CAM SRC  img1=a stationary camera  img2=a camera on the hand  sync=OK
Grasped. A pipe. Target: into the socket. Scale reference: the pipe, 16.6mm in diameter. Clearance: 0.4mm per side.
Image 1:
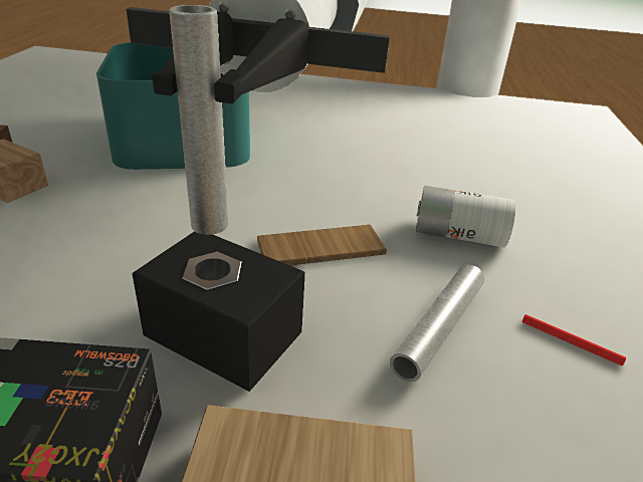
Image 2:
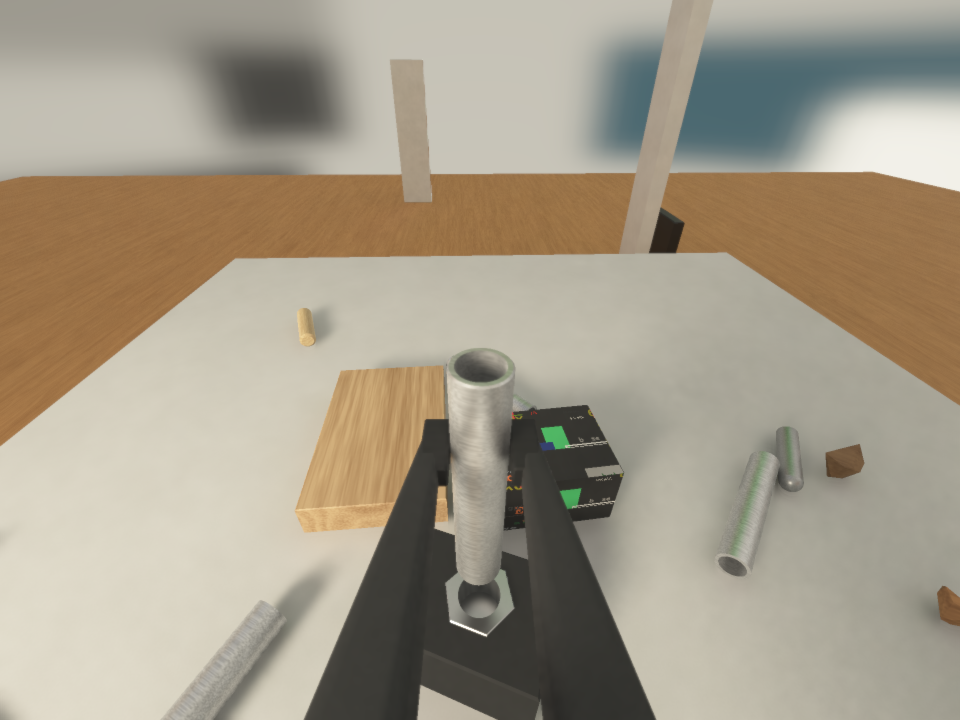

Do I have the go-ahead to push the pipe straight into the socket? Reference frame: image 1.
Yes. It's lined up and straight, so slide it straight in.
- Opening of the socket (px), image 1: (212, 269)
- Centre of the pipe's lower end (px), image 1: (209, 224)
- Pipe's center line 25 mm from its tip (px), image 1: (206, 175)
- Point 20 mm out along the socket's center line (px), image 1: (210, 234)
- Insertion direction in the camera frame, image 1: [-0.06, 0.82, 0.56]
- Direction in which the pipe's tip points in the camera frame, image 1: [-0.06, 0.82, 0.56]
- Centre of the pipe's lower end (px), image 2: (478, 562)
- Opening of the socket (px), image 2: (479, 594)
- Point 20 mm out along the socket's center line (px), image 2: (479, 569)
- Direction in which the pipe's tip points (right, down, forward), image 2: [-0.01, 0.81, 0.58]
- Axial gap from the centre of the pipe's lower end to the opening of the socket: 25.6 mm
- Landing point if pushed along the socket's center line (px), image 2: (478, 594)
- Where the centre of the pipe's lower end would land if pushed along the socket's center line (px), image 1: (212, 269)
